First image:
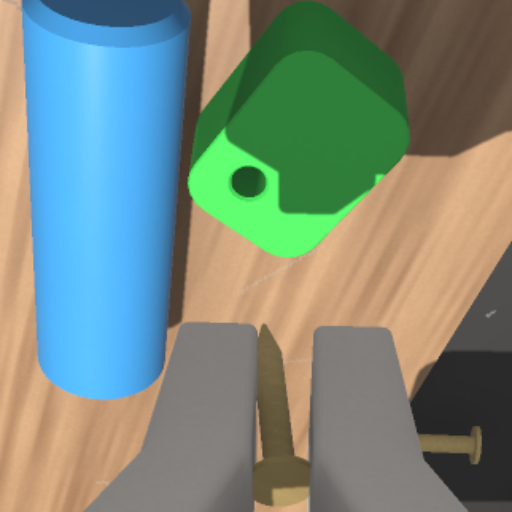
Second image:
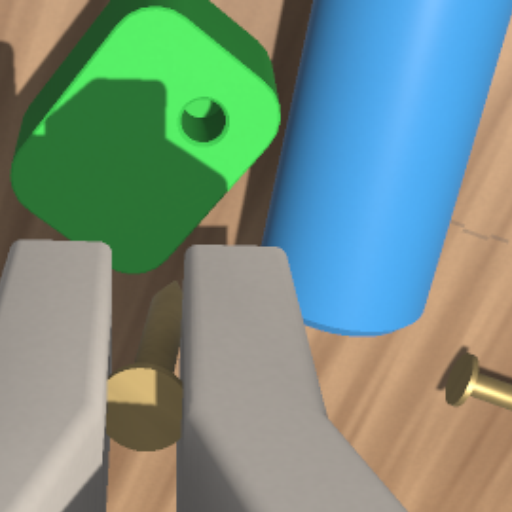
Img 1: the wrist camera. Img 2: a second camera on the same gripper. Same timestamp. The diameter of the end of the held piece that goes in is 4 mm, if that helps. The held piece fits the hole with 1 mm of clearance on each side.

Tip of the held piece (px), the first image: (263, 324)
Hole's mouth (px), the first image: (248, 183)
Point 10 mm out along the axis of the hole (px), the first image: (246, 218)
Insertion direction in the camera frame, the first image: [0.02, -0.75, 0.66]
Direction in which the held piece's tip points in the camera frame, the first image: [-0.09, -0.78, 0.62]
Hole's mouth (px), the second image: (203, 122)
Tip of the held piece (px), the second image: (175, 283)
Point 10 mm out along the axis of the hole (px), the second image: (205, 151)
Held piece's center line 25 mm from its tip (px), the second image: (148, 391)
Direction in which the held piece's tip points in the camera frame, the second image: [0.12, -0.52, 0.85]
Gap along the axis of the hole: 40.3 mm
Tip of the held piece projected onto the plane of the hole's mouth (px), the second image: (174, 144)
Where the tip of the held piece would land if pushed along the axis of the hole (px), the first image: (271, 167)
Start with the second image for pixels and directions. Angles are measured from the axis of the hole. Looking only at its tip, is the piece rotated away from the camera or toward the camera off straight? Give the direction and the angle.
Away from the camera, 3°
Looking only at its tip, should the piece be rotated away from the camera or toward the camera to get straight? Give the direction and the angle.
Toward the camera, 3°
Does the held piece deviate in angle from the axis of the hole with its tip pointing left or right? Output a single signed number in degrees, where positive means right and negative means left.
6
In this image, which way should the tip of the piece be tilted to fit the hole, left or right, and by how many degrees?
Left, 6 degrees
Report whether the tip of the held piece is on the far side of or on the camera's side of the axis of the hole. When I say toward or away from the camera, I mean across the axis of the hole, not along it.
Far side
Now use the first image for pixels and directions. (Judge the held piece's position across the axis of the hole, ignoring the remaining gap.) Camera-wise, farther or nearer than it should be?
Nearer
